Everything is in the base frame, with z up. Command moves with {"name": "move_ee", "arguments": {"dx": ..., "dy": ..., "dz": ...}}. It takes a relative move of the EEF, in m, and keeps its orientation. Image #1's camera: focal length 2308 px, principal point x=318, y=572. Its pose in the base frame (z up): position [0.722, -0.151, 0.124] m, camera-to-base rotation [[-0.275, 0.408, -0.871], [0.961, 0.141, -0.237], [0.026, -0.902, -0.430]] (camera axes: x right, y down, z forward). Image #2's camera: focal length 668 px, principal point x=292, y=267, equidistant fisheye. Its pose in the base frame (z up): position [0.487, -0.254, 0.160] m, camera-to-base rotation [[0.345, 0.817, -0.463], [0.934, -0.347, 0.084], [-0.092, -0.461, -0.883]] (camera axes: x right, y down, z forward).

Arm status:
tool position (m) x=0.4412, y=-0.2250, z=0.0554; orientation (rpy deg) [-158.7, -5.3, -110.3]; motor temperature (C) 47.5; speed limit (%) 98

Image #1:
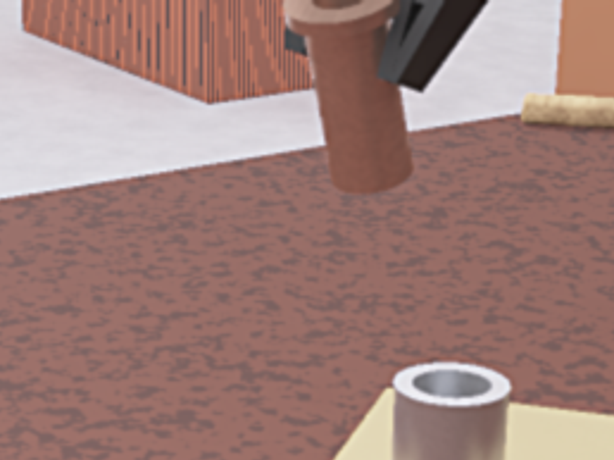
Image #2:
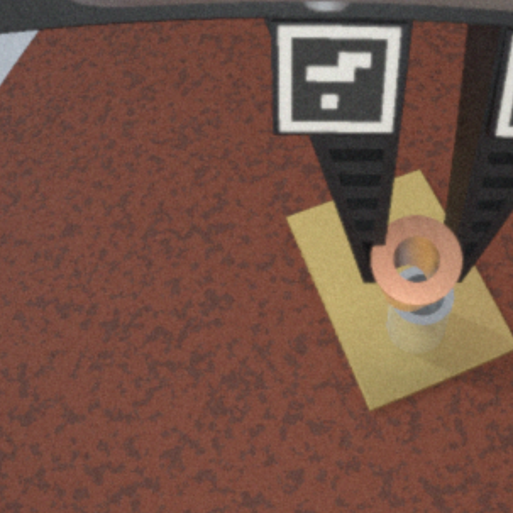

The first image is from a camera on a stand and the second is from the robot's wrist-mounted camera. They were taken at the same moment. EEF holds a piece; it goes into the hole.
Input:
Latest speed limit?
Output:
98%
